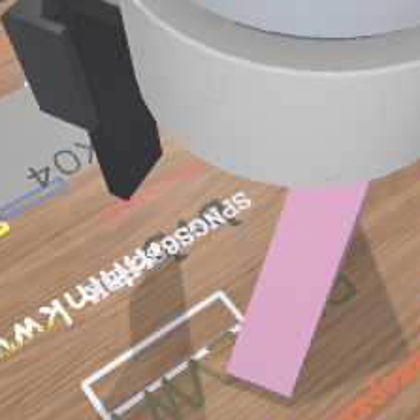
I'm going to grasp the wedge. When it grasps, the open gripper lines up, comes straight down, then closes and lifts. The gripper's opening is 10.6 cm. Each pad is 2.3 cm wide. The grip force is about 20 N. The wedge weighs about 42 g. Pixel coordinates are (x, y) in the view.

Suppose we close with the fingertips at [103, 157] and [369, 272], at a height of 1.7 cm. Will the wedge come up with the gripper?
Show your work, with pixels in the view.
Way in: clear.
The fingers overlap it by 2.2 cm from their tips.
Width at the pads: 2.2 cm
Once gripped, the pads press on it head-on.
Weight: about 42 g
Center of mass: [312, 244], 0.1 cm horizontally from the middle of where it's gripped
The pads can hold that.
Answer: Yes
